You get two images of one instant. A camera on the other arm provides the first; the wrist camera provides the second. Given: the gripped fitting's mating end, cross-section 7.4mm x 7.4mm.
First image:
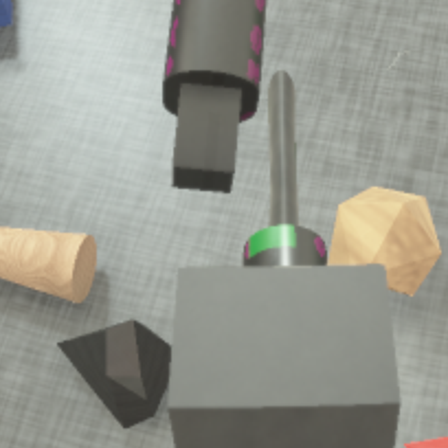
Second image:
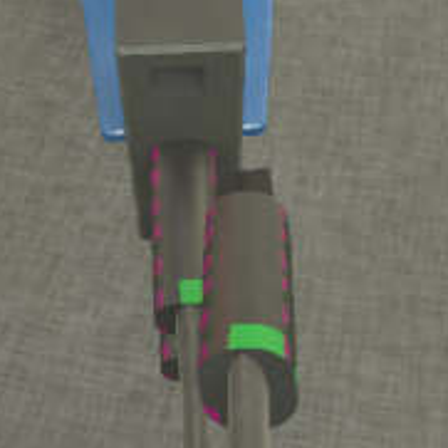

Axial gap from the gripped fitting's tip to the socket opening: 21 mm
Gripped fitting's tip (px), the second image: [248, 188]
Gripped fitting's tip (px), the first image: [202, 180]
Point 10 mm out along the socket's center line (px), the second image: [181, 134]
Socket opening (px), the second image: [178, 81]
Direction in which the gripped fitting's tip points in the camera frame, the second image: [0.00, -0.51, 0.86]
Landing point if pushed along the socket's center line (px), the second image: [239, 76]
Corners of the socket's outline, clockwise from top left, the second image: [151, 68], [204, 65], [204, 94], [153, 96]

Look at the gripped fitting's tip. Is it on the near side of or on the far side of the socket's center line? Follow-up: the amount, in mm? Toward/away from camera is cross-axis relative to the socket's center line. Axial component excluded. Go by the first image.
0 mm

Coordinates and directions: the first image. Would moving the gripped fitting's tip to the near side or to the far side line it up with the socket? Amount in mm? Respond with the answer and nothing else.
0 mm
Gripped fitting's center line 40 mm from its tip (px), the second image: [248, 379]

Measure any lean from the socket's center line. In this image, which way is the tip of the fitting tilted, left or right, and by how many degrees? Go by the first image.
Left, 3 degrees

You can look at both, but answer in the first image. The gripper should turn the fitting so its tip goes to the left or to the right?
So the tip goes to the right.

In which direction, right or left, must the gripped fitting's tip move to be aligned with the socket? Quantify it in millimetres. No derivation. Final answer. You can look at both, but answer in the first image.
Right, 10 mm

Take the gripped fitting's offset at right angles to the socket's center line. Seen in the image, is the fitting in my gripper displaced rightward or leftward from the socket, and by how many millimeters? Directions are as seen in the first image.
Leftward, 10 mm
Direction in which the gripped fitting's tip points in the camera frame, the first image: [-0.06, 0.88, -0.47]
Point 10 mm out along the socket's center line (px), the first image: [285, 247]

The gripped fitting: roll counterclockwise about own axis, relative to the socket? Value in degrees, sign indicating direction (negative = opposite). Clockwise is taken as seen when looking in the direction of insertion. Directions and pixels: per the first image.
7
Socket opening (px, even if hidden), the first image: [287, 316]
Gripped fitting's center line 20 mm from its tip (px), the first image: [216, 35]

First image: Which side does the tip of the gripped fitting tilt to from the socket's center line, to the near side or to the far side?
Far side

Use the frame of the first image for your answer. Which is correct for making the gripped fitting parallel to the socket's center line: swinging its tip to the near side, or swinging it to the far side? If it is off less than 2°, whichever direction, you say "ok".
Near side
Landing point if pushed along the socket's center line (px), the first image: [193, 313]

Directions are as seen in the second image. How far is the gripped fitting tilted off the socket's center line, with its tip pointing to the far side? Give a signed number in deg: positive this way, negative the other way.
25

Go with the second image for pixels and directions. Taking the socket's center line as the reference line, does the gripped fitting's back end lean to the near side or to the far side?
Near side
